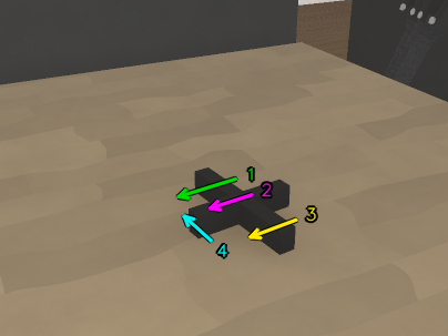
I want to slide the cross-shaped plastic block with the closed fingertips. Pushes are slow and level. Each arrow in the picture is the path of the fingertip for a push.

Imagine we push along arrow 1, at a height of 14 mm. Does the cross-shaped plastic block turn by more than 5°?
Yes.
